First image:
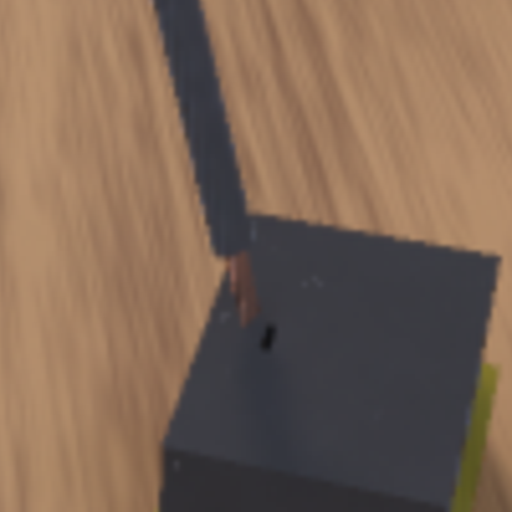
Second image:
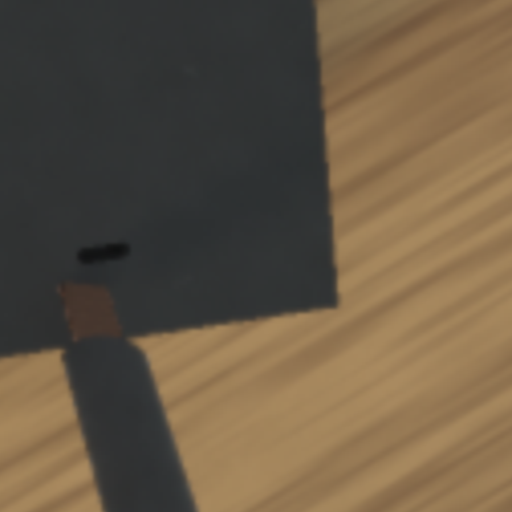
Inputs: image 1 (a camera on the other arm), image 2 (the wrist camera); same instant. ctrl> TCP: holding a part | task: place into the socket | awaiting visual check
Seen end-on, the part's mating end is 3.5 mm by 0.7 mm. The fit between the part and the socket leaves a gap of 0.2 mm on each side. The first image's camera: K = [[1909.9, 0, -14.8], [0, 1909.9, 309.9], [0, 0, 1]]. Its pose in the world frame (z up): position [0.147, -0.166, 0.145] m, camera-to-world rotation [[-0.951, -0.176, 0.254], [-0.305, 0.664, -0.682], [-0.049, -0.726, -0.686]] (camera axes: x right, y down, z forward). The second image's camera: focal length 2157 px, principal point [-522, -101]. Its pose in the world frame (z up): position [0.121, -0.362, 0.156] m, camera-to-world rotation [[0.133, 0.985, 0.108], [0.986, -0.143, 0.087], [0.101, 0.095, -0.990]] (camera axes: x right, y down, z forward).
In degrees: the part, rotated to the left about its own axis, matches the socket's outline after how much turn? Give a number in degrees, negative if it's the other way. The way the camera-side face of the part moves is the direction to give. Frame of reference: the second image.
12

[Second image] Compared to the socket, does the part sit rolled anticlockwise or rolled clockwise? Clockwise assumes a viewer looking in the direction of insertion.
clockwise

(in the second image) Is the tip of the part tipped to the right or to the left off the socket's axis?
right

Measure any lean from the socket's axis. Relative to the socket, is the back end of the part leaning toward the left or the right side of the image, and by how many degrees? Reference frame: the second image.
Toward the left side, 10 degrees

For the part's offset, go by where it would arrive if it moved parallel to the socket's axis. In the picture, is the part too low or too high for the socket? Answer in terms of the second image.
It's too low in the picture.

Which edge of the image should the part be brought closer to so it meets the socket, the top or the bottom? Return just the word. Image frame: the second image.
top

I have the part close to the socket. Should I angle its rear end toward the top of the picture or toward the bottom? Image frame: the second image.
Top

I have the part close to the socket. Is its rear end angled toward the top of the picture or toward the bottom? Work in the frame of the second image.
Bottom

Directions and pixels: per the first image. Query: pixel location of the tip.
[251, 318]

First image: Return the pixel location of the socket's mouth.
[268, 338]

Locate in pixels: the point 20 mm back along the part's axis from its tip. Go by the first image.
[210, 143]

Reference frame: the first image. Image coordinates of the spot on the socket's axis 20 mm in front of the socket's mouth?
[279, 189]

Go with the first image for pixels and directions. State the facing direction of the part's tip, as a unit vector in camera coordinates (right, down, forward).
[0.26, 0.87, 0.41]

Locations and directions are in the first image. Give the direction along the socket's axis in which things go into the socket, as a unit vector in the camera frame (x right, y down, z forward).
[0.05, 0.73, 0.69]

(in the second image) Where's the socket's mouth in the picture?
[103, 253]

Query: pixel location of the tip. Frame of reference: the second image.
[83, 288]

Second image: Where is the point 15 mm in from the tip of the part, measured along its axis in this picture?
[122, 417]

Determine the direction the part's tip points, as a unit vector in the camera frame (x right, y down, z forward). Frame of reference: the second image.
[0.08, -0.41, 0.91]

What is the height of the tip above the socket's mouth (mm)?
0

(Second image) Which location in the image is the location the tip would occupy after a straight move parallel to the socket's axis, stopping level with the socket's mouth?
[80, 286]

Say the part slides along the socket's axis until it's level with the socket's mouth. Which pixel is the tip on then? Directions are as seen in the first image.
[251, 321]

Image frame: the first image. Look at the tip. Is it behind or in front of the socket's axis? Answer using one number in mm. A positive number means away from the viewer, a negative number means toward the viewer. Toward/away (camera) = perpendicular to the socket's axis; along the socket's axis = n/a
2

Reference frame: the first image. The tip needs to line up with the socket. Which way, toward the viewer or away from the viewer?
toward
